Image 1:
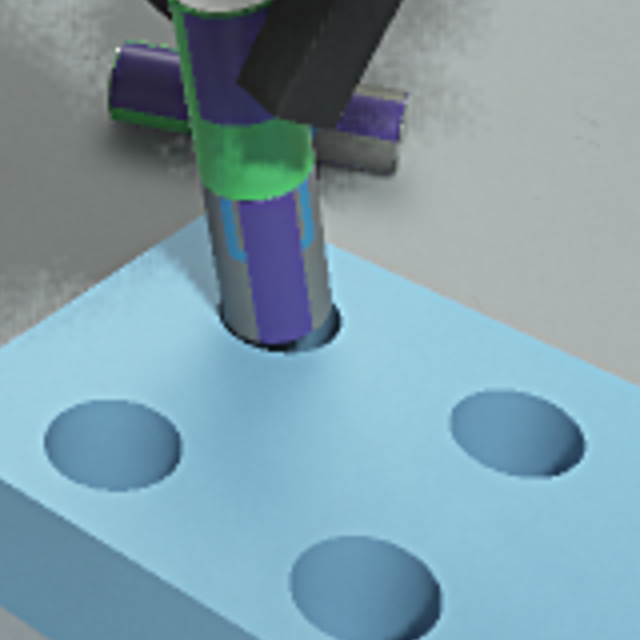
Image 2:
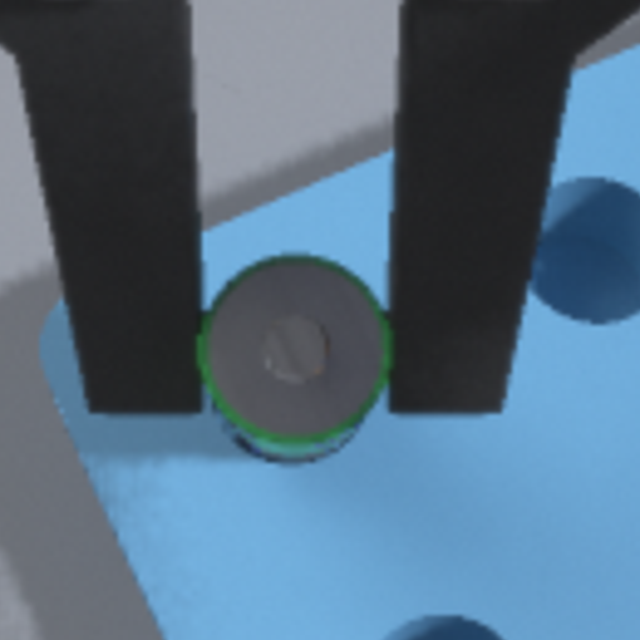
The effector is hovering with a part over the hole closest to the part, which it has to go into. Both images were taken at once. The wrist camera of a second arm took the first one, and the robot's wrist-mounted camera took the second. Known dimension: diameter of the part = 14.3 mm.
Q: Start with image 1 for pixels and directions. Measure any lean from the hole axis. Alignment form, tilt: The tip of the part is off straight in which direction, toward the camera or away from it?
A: The tip is off straight by 8° away from the camera.
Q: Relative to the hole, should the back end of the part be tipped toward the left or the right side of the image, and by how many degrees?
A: Toward the right side, 11 degrees
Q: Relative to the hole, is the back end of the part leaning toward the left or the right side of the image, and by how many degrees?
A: Toward the left side, 11 degrees
